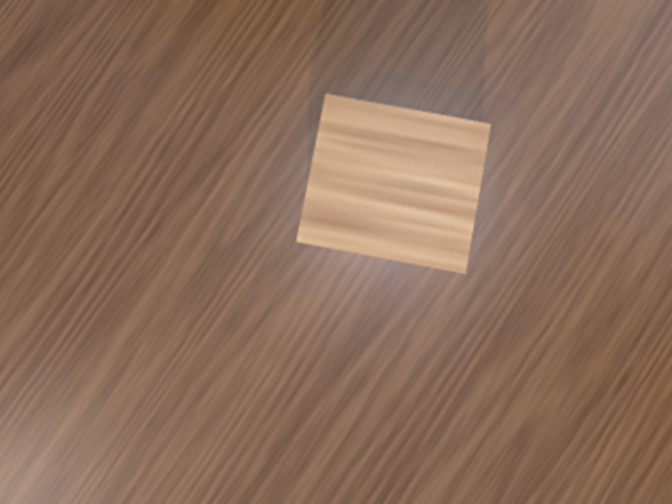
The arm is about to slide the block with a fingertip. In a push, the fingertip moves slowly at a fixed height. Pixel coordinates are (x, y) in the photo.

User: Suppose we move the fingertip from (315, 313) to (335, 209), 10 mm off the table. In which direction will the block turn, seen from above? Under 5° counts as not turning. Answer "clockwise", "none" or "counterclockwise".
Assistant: clockwise

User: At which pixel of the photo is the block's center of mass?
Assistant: (394, 183)

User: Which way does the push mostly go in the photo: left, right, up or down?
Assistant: up
